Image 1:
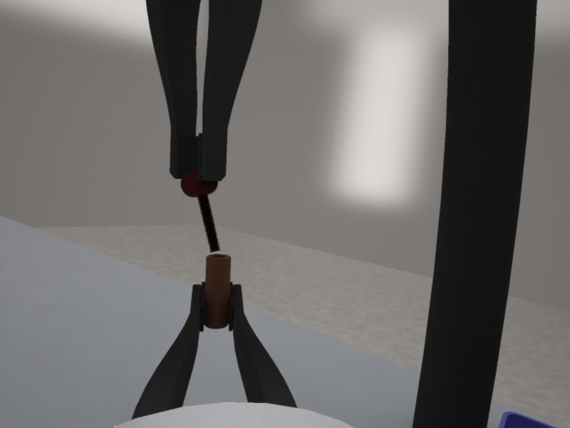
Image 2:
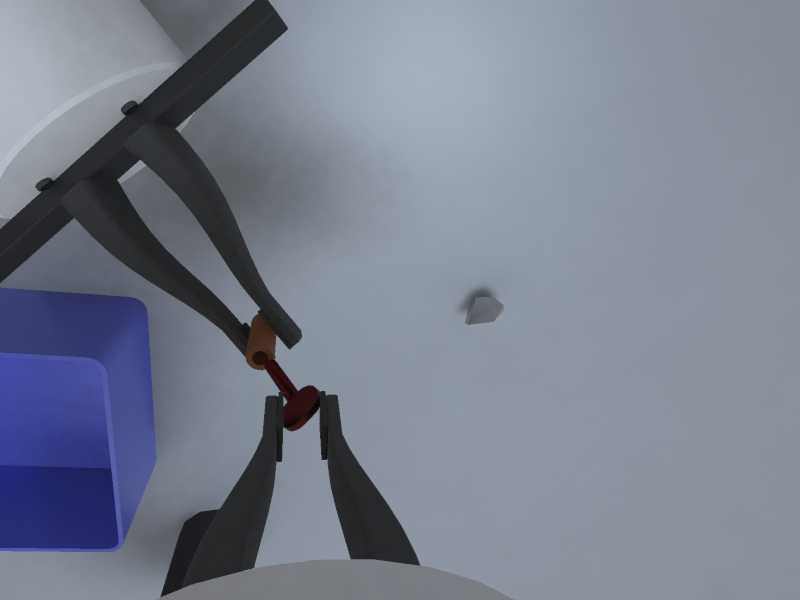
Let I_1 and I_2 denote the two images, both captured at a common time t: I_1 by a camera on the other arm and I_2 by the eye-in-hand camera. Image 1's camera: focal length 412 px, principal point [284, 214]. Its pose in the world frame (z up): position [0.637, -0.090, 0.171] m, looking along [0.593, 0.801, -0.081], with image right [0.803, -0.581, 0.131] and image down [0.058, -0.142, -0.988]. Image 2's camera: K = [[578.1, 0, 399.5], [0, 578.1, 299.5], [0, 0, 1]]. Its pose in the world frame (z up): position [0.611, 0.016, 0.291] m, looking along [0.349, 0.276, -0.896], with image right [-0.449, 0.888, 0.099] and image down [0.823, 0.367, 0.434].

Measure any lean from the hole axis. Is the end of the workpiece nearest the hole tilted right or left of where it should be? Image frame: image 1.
right
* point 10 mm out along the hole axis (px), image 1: [219, 226]
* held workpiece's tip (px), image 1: [215, 251]
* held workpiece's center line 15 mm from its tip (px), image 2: [288, 390]
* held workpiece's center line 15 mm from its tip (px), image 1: [205, 209]
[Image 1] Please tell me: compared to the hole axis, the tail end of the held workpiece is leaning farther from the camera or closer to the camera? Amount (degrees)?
14.2 deg farther
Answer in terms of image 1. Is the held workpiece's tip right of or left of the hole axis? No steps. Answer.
left
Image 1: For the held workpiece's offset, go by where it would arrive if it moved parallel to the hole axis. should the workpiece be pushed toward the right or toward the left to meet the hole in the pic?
toward the right
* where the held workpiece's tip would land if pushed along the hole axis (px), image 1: [215, 254]
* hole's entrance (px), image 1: [218, 256]
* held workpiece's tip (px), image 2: [270, 365]
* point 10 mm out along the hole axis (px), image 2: [258, 375]
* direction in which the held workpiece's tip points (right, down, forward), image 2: [-0.50, -0.37, 0.78]
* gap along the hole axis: 0.001 m
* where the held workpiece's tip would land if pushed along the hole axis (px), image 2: [270, 363]
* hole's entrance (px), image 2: [260, 358]
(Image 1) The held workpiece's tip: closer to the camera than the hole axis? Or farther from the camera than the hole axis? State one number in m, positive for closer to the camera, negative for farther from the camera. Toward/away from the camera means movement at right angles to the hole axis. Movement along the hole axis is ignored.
-0.003
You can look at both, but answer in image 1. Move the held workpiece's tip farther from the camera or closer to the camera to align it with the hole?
closer
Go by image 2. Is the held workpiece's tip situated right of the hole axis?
yes
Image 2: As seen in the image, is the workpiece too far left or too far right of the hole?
Too far right
